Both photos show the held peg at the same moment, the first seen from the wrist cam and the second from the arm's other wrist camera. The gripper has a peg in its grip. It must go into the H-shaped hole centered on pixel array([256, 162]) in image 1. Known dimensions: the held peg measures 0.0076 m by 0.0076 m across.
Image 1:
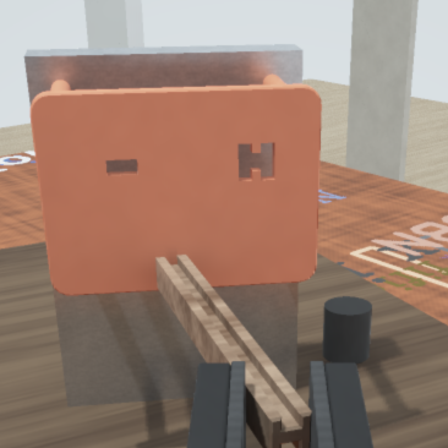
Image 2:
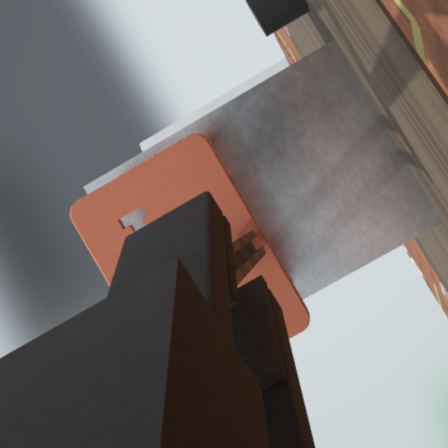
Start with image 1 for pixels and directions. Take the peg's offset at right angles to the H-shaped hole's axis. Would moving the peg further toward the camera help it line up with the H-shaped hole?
Yes
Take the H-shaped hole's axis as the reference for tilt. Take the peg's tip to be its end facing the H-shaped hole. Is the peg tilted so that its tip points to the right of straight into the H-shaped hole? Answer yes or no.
no
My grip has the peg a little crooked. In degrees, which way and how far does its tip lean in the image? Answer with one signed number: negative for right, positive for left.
9°
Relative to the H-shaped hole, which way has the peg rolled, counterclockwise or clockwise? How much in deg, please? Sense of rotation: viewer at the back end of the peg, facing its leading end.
0°
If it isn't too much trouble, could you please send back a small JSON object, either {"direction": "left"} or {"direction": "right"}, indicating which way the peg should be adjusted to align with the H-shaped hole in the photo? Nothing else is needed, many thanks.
{"direction": "right"}
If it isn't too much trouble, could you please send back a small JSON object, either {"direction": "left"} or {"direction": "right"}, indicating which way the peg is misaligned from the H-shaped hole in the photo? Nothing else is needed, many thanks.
{"direction": "left"}
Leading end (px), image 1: (171, 270)
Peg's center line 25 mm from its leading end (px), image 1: (197, 307)
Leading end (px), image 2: (248, 247)
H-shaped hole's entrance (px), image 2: (137, 225)
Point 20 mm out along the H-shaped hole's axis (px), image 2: (124, 240)
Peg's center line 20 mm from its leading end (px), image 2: (240, 254)
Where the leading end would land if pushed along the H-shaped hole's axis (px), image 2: (248, 247)
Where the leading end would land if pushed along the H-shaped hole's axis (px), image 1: (170, 269)
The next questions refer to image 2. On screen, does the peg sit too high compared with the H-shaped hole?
No
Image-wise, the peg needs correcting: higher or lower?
Higher
